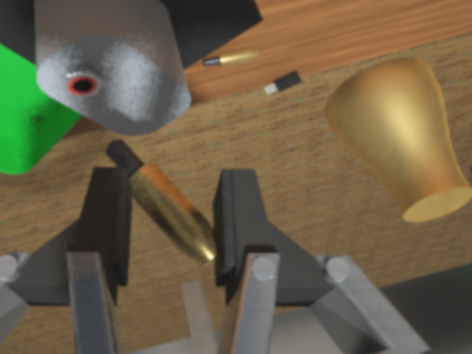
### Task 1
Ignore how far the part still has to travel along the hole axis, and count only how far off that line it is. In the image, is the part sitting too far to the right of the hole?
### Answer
Yes
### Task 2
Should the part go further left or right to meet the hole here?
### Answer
left
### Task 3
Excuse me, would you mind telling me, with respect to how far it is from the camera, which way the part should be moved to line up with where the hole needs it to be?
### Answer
Farther from the camera
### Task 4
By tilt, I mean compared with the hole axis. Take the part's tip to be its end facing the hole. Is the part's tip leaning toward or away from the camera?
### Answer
It's leaning toward the camera.
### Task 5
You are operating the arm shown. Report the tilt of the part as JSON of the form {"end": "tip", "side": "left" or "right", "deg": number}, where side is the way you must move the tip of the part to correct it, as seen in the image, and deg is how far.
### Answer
{"end": "tip", "side": "right", "deg": 31}
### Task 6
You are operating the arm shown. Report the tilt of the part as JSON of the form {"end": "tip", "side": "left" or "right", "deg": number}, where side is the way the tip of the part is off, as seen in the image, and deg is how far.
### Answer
{"end": "tip", "side": "left", "deg": 31}
